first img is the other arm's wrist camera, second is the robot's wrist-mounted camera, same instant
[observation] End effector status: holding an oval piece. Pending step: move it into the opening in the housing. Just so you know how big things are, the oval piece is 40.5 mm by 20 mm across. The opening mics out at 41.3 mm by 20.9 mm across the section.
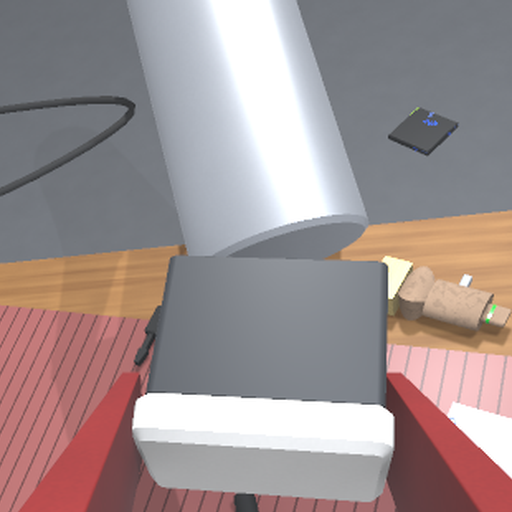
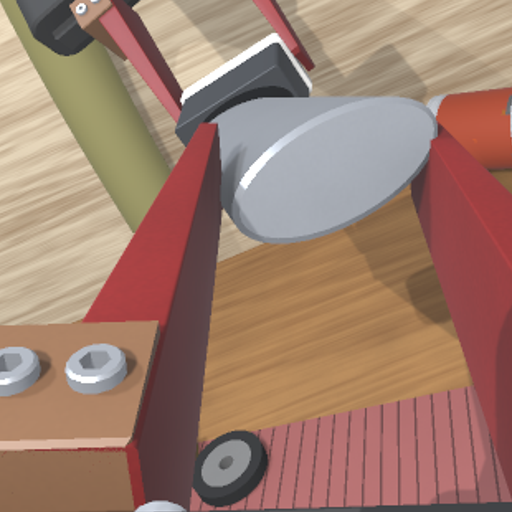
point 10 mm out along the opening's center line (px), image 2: (242, 135)
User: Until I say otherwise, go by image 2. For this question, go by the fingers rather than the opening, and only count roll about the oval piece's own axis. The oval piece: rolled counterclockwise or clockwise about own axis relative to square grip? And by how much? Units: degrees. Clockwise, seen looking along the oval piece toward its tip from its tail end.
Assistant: 25.0° counterclockwise
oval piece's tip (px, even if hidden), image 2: (243, 134)
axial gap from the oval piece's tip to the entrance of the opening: 10.0 mm
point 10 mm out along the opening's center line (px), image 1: (282, 255)
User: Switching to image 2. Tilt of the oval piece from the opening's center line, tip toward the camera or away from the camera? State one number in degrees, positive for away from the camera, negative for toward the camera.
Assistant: +19.7
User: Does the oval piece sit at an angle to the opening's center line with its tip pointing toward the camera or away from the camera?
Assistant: away
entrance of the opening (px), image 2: (243, 124)
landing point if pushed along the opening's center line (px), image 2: (244, 124)
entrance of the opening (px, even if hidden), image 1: (278, 292)
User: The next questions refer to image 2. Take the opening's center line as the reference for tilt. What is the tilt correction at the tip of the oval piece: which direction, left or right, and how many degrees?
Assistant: Right, 7.7°
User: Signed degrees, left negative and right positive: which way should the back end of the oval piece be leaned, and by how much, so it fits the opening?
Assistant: -7.7°
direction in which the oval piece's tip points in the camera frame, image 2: [-0.18, -0.09, 0.98]
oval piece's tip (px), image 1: (281, 255)
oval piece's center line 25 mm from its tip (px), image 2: (253, 138)
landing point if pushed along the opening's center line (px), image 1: (277, 292)
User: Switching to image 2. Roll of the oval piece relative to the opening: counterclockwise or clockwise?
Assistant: clockwise
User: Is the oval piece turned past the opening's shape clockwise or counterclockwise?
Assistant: clockwise
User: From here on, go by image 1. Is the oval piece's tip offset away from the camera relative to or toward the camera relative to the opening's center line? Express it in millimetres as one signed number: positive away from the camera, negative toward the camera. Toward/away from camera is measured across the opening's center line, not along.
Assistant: 0.0
